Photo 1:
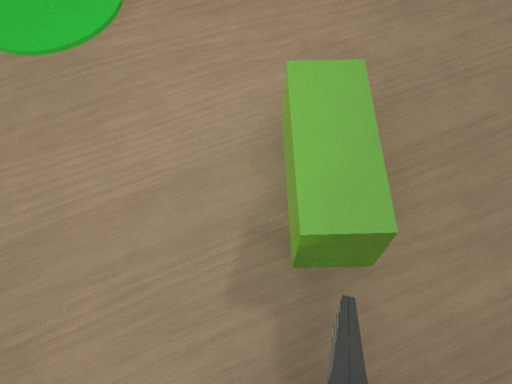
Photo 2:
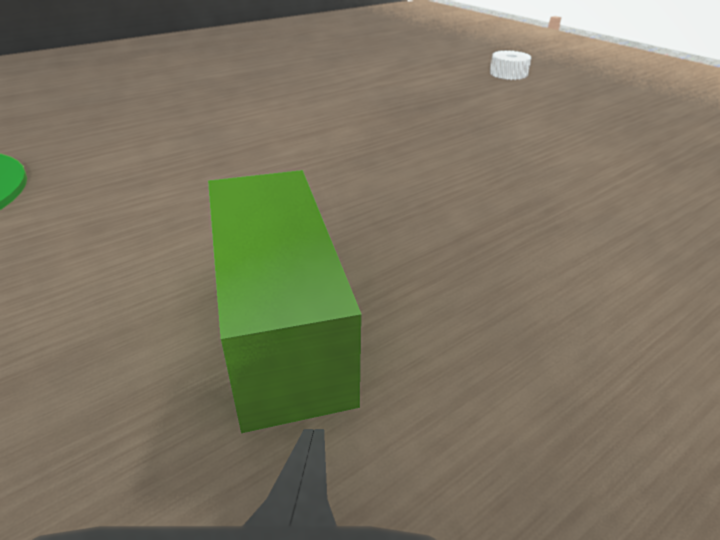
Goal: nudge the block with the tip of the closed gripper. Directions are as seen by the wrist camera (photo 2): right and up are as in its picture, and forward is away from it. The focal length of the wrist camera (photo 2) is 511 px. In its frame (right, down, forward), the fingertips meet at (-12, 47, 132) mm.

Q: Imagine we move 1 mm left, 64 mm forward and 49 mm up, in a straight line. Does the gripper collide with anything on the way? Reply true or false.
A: true
